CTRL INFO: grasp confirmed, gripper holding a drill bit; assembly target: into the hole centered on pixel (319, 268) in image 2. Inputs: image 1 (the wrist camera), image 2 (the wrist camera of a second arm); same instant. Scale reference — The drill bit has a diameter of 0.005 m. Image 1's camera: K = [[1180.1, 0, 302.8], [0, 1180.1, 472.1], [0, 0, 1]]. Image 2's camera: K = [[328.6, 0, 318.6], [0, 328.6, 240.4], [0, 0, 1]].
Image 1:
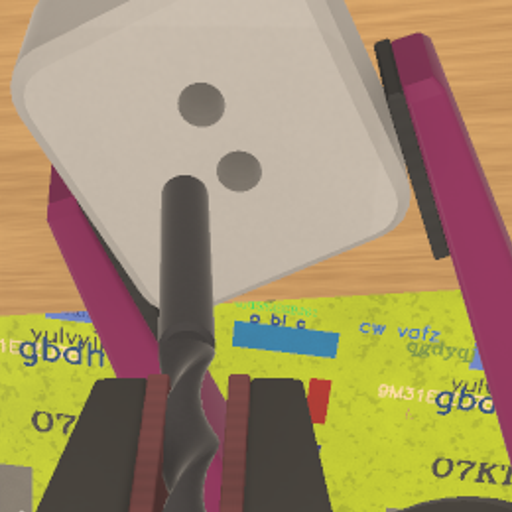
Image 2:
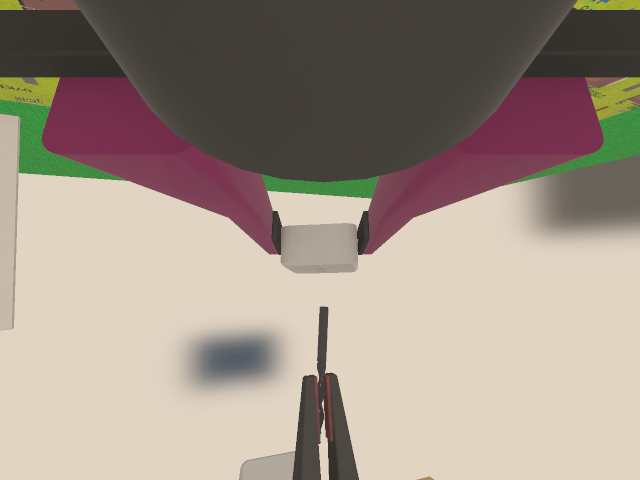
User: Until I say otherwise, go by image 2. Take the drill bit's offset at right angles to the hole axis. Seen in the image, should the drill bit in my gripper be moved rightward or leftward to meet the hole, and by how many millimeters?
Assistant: Leftward, 2.4 mm
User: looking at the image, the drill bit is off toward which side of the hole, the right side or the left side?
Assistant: the right side
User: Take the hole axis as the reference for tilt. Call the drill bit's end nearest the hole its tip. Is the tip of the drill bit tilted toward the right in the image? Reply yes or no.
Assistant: yes
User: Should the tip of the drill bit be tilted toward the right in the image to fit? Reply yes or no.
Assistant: no
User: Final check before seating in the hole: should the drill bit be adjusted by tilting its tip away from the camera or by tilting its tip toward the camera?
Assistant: It should be adjusted by tilting its tip 2° away from the camera.
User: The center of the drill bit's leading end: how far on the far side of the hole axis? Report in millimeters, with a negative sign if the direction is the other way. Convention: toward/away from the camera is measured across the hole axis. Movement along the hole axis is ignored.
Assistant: 9.7
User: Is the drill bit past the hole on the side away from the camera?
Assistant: Yes
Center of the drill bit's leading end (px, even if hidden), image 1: (184, 194)
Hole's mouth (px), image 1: (239, 171)
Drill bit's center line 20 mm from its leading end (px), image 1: (186, 294)
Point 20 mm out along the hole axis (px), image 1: (238, 261)
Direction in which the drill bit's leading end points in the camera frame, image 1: [-0.08, -0.65, 0.76]
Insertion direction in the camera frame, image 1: [-0.03, -0.69, 0.73]
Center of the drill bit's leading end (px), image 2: (324, 306)
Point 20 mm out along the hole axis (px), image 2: (319, 306)
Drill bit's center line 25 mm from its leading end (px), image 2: (322, 353)
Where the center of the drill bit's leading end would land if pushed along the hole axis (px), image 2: (323, 270)
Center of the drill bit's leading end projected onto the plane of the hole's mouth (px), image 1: (191, 108)
